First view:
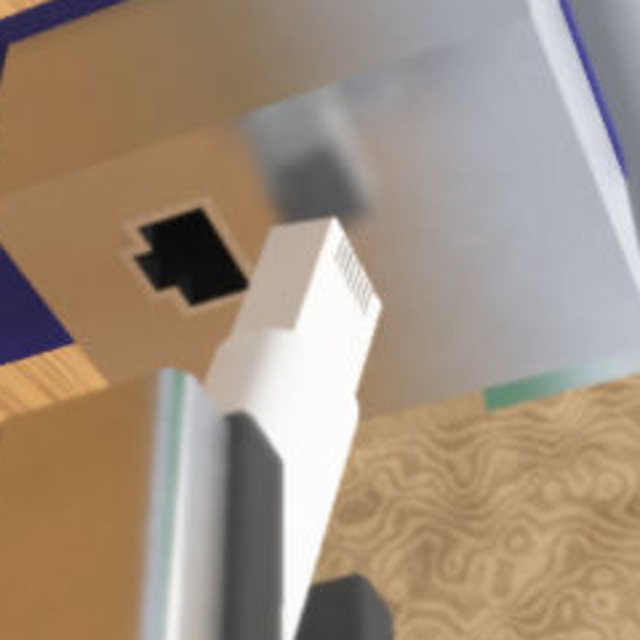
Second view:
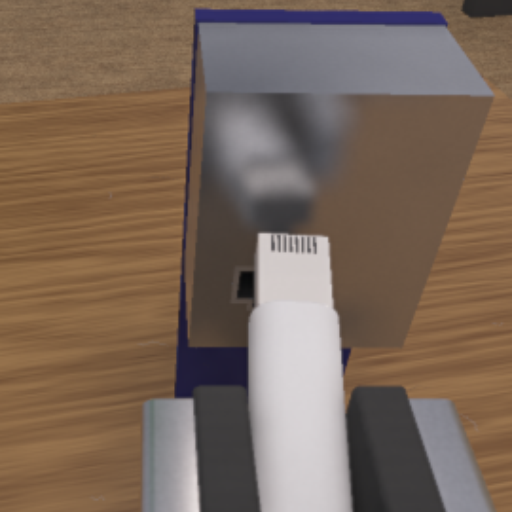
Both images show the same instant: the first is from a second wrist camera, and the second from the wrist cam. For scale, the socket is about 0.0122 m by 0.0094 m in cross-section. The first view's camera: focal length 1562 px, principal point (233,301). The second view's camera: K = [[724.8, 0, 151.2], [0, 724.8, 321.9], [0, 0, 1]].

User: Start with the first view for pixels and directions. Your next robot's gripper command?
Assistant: Swing the gripped Ethernet plug's back end 14° right, pivoting on its tip. Shift the gripped Ethernet plug 12.8 mm left and 4.7 mm away from the camera. Then slide it straight in.
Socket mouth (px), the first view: (195,258)
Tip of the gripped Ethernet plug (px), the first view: (327,264)
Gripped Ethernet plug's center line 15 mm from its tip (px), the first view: (288,380)
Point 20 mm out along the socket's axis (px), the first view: (184,410)
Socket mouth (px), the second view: (269,285)
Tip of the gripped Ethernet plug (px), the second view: (290,246)
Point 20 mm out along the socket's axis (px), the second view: (283,362)
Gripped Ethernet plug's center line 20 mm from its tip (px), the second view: (293,345)
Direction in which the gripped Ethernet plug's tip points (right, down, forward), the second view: [0.08, -0.84, 0.54]
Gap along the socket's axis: 5.3 mm
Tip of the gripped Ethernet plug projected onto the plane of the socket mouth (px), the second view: (286,227)
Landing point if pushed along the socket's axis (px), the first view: (326,227)
